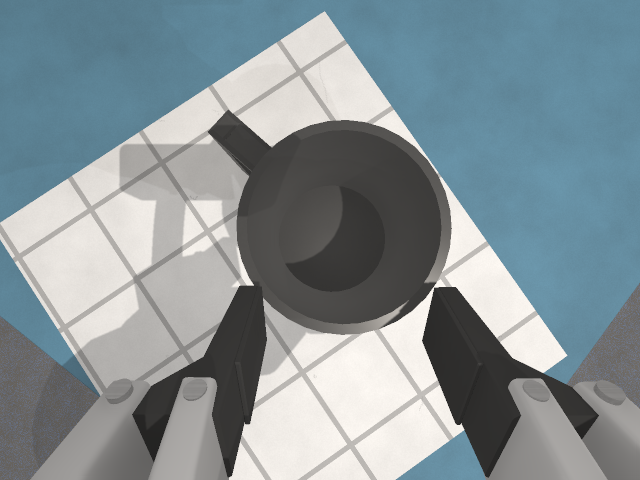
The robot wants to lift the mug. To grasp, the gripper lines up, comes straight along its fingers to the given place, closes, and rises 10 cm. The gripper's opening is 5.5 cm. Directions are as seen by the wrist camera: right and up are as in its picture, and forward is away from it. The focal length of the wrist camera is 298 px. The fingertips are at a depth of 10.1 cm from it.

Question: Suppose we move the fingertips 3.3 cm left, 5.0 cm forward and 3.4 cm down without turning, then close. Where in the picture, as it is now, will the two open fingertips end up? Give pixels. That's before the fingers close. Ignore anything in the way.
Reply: (218, 357) and (327, 357)

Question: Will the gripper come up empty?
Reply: Yes

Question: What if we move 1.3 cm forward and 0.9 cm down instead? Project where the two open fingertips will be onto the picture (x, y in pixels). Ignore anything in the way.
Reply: (271, 328) and (414, 329)

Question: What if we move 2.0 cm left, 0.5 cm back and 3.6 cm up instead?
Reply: (198, 205) and (370, 206)

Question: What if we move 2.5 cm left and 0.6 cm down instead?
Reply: (191, 331) and (354, 331)

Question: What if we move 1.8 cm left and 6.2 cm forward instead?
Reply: (252, 286) and (353, 286)

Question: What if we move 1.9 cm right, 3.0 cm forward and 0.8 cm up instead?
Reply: (320, 280) and (445, 280)

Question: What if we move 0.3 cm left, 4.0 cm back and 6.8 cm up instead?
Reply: (213, 31) and (481, 35)

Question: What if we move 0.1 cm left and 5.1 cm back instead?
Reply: (203, 391) and (534, 392)

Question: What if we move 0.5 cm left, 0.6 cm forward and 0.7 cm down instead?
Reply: (253, 328) and (407, 328)
